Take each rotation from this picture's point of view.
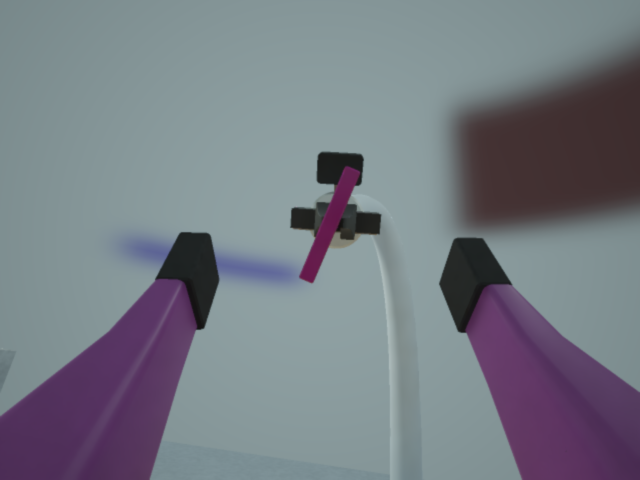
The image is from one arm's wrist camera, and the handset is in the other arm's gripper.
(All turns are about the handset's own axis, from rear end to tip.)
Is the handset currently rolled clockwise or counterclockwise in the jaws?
Clockwise

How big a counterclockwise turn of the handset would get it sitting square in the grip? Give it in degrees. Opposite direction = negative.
19
